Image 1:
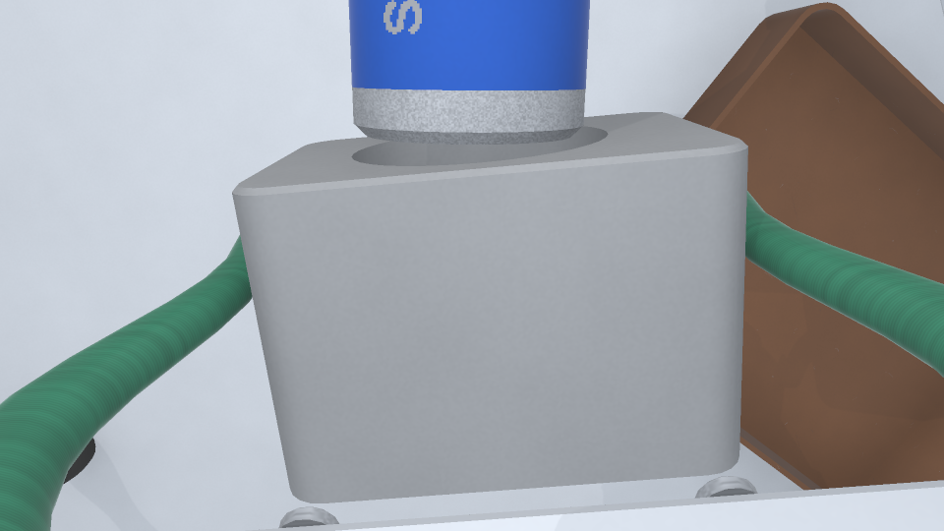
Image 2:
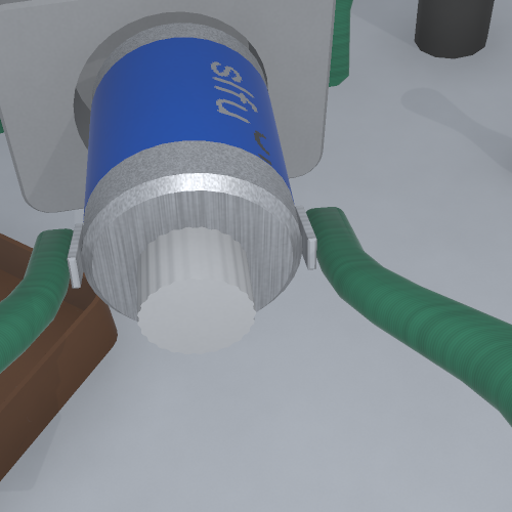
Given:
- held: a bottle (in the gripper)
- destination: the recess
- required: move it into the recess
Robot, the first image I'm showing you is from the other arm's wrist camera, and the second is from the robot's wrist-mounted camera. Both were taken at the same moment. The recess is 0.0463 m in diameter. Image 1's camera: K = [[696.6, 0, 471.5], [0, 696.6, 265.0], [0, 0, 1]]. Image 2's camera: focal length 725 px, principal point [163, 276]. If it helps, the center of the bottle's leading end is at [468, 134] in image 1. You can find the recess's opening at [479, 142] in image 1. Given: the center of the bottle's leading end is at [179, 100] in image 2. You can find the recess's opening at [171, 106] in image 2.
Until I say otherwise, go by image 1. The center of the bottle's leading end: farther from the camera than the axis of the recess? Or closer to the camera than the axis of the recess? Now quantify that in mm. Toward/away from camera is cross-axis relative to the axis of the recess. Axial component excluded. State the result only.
closer, 3 mm
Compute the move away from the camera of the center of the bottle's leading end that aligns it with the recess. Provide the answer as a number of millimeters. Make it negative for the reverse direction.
3
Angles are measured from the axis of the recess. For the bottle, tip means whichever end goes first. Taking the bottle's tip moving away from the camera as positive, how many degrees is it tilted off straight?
-2°
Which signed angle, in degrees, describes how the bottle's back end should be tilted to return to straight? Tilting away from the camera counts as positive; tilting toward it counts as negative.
-2°
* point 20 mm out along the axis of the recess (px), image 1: [469, 27]
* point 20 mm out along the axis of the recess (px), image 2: [184, 155]
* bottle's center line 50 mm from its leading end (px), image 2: [191, 252]
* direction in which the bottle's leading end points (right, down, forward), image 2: [-0.03, -0.73, 0.68]
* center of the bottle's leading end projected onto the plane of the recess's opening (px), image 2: [178, 95]
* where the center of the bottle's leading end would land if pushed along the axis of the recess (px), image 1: [469, 145]
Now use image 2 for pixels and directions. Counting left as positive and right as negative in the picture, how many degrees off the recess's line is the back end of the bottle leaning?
6°
